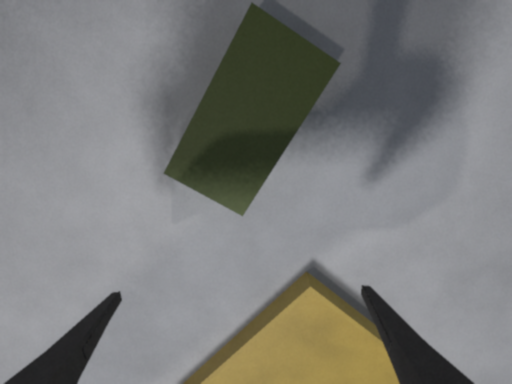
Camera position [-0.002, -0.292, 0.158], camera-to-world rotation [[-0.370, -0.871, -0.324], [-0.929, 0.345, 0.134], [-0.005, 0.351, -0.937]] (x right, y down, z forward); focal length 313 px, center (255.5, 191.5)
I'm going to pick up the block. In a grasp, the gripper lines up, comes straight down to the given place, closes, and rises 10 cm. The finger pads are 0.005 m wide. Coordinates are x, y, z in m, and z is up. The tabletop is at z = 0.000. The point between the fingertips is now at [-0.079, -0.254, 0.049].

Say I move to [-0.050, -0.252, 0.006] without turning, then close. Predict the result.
A finger catches its edge, and pushes it aside.

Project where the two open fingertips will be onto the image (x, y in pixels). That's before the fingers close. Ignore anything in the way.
[124, 200] and [318, 194]

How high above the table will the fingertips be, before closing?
0.006 m
